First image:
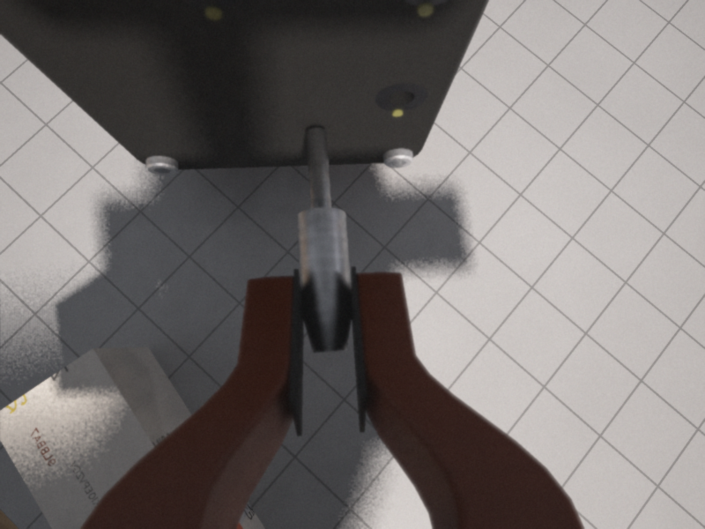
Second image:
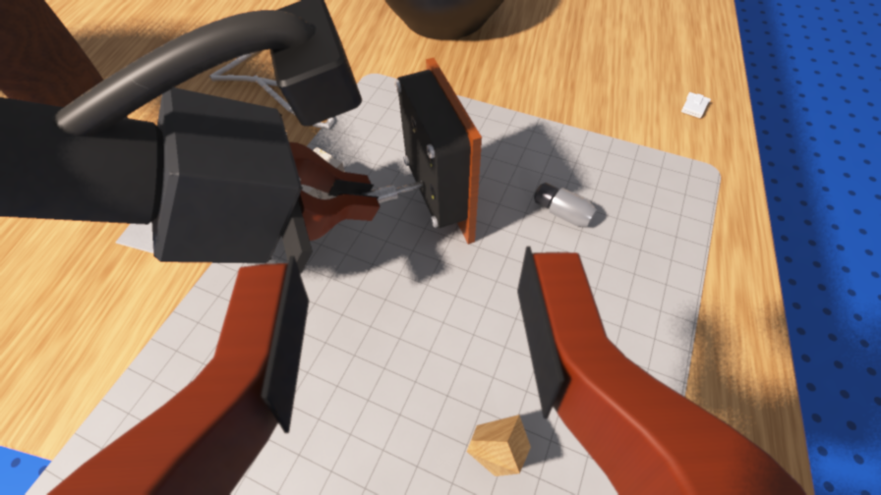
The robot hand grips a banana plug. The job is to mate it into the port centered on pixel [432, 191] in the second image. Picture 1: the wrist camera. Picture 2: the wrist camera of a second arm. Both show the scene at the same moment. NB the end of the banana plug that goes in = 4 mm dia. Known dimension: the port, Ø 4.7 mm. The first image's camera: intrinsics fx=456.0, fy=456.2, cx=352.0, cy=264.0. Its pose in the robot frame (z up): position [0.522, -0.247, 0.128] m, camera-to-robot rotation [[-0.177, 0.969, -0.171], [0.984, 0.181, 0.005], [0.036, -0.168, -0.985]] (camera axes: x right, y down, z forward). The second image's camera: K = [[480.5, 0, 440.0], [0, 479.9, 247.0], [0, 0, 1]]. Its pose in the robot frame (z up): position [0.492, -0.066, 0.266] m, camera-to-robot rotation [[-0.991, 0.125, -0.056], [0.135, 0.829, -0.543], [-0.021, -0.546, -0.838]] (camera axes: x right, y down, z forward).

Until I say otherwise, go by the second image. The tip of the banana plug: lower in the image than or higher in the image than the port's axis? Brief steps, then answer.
Tip at x=423, y=183, port at x=432, y=191
Gap along the axis ≈ 0.8 mm
Pushed straight in, it lands at x=424, y=183
Its miss has a component of 10.0 px up in the image
Scale that way ≈ 1.7 px/mm
Offset = 10.0 / 1.7 = 5.9 mm
Answer: higher

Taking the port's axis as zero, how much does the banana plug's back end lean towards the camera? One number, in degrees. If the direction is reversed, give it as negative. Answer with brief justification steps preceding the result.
If it were straight, the banana plug would be seen about 80° from end-on
It's seen about 77° from end-on
Its back end leans 80 - 77 = 3° closer to the camera, so its tip points farther from the camera
Answer: 3

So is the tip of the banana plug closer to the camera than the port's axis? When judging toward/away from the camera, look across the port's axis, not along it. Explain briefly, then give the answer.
The second image: tip at x=423, y=183, port at x=432, y=191
The first image: tip at x=316, y=130, port at x=401, y=97
Let g be the gap along the axis, d the offset away from the second image's camera, and s the offset downward in the second image
s ≈ -5.9 mm
In the second image it looks 4.2 mm out along the axis: 0.98 g + 0.2 d = 4.2
In the first image it looks -17.3 mm across the axis (right is positive): -0.76 d + 0.65 s = -17.3
Solving: g = 0.7 mm, d = 17.7 mm
Answer: no
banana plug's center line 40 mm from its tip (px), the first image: x=328, y=330
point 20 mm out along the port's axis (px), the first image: x=408, y=204
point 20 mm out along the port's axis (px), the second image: x=399, y=201
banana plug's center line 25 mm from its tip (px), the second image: x=384, y=195
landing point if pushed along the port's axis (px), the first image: x=316, y=126

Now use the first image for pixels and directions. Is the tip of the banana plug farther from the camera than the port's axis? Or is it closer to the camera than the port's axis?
farther

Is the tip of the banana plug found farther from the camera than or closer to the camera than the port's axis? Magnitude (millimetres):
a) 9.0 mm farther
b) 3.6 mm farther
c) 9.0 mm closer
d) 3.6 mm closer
a
